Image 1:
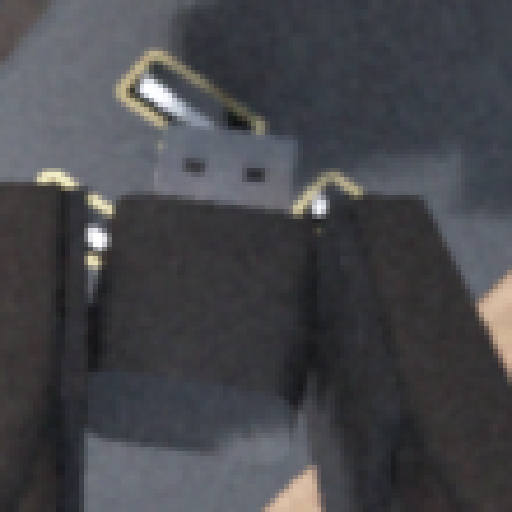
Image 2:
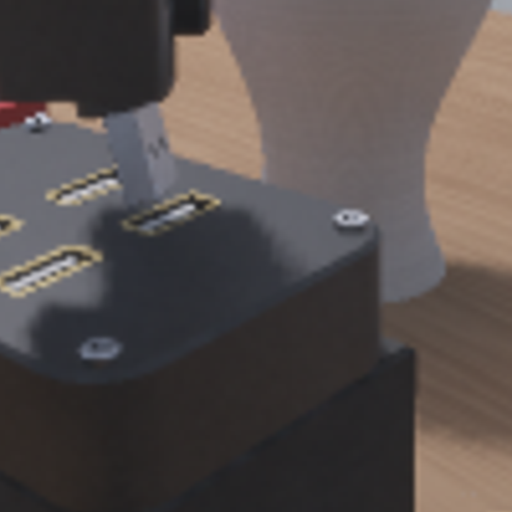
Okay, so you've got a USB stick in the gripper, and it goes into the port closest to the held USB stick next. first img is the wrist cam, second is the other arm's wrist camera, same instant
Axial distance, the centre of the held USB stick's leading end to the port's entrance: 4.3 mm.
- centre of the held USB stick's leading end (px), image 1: (229, 147)
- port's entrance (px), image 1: (190, 109)
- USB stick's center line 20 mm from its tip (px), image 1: (203, 307)
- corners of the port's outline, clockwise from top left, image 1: (155, 55), (258, 127), (225, 162), (123, 92)
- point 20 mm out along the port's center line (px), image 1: (203, 222)
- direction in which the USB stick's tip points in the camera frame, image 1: [0.17, -0.61, 0.78]
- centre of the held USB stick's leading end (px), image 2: (153, 193)
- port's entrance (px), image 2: (171, 213)
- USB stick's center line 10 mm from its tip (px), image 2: (133, 119)
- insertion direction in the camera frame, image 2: [0.06, 0.92, 0.39]
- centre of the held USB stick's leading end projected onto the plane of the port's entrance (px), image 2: (155, 223)
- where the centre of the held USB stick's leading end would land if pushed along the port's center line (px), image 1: (226, 125)
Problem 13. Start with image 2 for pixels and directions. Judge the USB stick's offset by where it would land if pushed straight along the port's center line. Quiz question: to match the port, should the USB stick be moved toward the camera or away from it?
Away from it
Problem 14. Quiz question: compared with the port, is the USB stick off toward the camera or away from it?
Toward it
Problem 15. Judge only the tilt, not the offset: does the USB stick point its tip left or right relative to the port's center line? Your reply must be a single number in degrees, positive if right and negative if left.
11
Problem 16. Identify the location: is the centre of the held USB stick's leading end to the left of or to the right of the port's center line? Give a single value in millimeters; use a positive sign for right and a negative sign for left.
-2.2
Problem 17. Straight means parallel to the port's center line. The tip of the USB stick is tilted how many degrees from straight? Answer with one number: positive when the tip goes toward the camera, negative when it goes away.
+12°
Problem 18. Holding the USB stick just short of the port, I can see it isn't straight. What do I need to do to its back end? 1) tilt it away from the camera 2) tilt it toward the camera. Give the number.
2
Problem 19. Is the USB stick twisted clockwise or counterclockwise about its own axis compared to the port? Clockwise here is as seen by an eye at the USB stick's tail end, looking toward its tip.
counterclockwise
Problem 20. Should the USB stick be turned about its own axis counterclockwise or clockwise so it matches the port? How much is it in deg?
35° clockwise
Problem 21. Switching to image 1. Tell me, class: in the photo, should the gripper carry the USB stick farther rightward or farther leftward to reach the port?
It should carry it farther leftward.
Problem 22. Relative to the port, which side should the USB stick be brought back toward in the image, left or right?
Left
